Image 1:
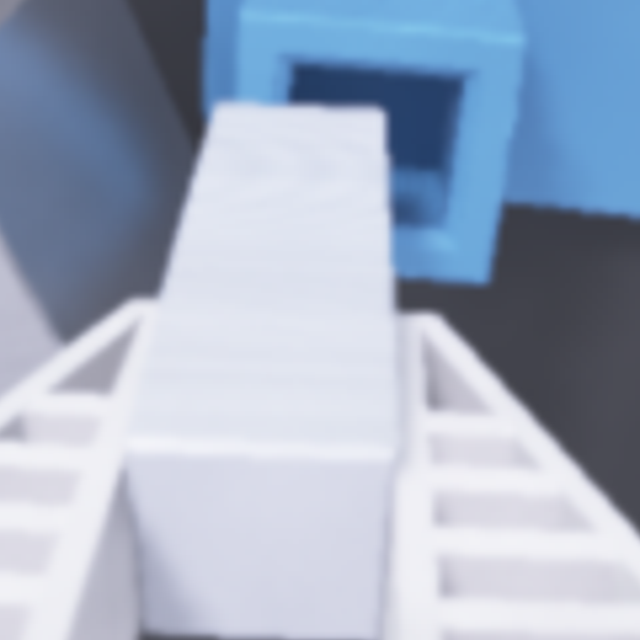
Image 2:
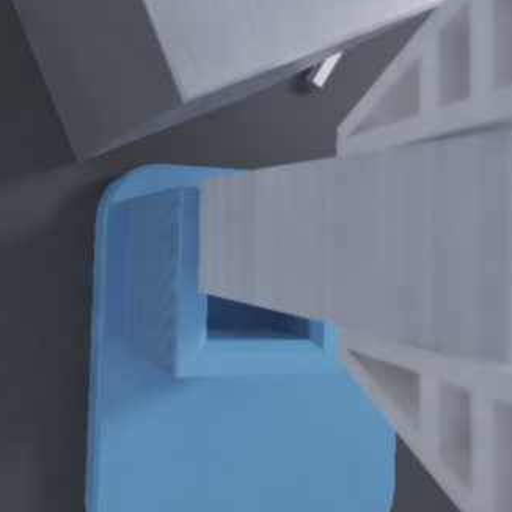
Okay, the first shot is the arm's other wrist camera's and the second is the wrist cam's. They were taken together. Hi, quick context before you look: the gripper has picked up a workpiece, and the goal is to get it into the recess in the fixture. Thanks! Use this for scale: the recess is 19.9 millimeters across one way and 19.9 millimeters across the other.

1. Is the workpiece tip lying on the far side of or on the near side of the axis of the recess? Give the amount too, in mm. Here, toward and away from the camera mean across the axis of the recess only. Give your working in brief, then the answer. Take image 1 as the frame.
Image 1: tip at (297, 180), recess at (369, 155)
Image 2: tip at (248, 235), recess at (265, 283)
Let g be the gap along the axis, d the offset away from image 1's camera, and s the offset to the right in image 1
s ≈ -8.0 mm
In image 1 it looks 3.3 mm out along the axis: 0.41 g + 0.91 d + 0.06 s = 3.3
In image 2 it looks -3.7 mm out along the axis: 0.45 g - 0.89 d + 0.06 s = -3.7
Solving: g = 0.6 mm, d = 3.9 mm
So: far side, 3.9 mm

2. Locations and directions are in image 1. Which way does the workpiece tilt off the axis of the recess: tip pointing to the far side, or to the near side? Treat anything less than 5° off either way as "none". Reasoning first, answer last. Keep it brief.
Tip at (297, 180)
50 mm back along its center line: (271, 431)
If it were straight, that would be at (255, 442)
The difference has a component of 12.7 px to the near side
At about 9.69 px/mm, that's 12.7 / 9.69 = 1.3 mm
Its back end leans asin(1.3 / 50) = 1° that way, so its tip points to the far side
So: none

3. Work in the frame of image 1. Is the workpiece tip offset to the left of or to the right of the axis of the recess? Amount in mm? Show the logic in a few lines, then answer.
Tip at (297, 180), recess at (369, 155)
Gap along the axis ≈ 0.6 mm
Pushed straight in, it lands at (297, 177)
Its miss has a component of 69.1 px left
Scale that way ≈ 8.61 px/mm
Offset = 69.1 / 8.61 = 8.0 mm
So: left, 8.0 mm

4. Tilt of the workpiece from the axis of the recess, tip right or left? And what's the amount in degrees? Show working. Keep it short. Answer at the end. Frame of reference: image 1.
Tip at (297, 180)
50 mm back along its center line: (271, 431)
If it were straight, that would be at (255, 442)
The difference has a component of 15.0 px right
At about 12.2 px/mm, that's 15.0 / 12.2 = 1.2 mm
Its back end leans asin(1.2 / 50) = 1° that way, so its tip points left
So: left, 1°

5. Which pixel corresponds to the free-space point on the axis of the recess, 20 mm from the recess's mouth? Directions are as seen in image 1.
(365, 235)

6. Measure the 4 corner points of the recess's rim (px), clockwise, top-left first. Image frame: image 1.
(289, 68), (466, 84), (445, 238), (279, 223)

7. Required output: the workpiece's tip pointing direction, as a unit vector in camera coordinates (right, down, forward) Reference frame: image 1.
[-0.05, -0.58, 0.81]

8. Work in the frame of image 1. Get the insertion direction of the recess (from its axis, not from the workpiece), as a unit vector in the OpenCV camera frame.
[-0.02, -0.60, 0.80]

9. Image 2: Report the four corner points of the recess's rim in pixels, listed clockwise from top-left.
(213, 223), (318, 228), (315, 341), (210, 341)

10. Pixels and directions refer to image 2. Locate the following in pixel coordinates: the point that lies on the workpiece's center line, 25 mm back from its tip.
(331, 238)

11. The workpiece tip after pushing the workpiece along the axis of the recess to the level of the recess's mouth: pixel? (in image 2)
(247, 235)
